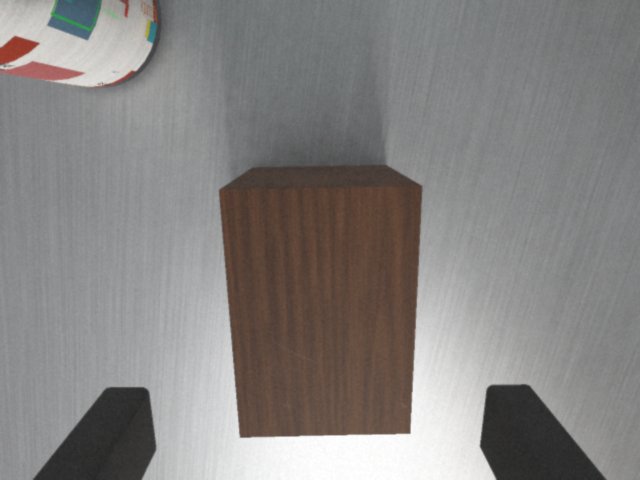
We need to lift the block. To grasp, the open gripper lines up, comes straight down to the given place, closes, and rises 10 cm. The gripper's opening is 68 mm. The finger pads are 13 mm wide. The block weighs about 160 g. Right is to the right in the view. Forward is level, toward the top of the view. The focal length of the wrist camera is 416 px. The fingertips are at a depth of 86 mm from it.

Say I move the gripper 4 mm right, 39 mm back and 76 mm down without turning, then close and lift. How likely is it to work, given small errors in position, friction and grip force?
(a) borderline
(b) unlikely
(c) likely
c
